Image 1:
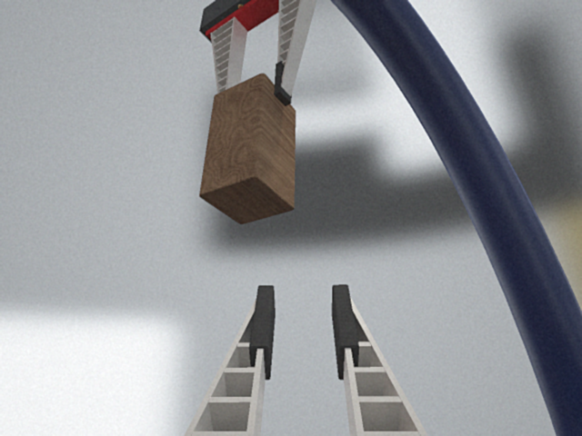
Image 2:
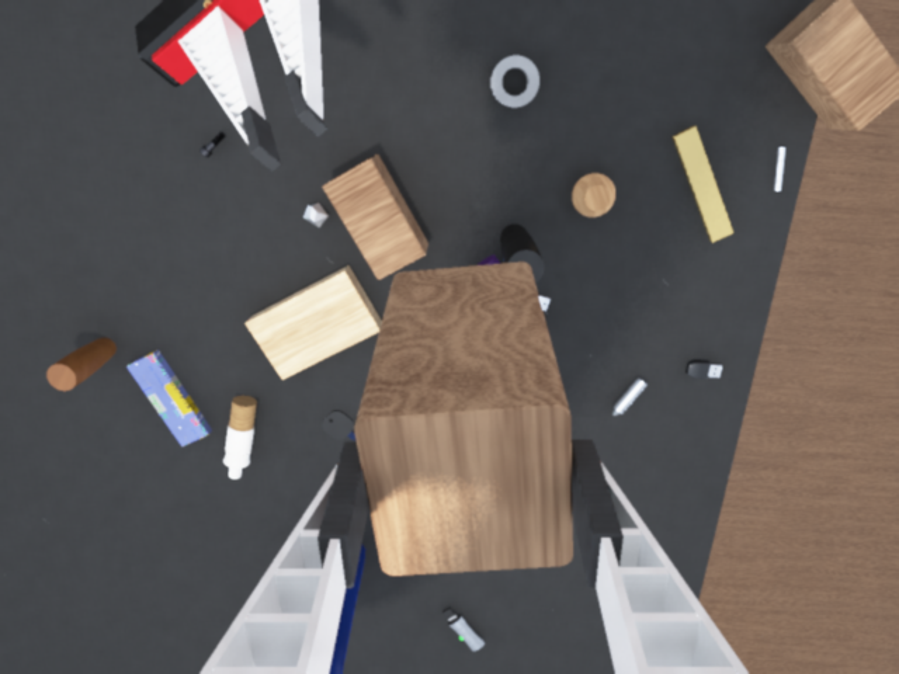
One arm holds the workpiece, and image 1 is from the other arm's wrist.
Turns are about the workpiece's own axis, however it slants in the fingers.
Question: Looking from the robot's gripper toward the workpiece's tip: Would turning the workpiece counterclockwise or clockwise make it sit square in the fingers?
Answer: Clockwise
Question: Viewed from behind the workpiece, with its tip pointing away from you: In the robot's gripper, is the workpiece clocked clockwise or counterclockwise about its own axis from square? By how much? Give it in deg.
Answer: 4 degrees counterclockwise
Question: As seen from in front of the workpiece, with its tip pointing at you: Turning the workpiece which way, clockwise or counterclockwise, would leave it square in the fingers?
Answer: Counterclockwise
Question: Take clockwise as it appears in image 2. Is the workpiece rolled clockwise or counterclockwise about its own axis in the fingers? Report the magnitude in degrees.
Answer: 4 degrees counterclockwise
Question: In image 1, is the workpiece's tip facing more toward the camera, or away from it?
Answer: Toward
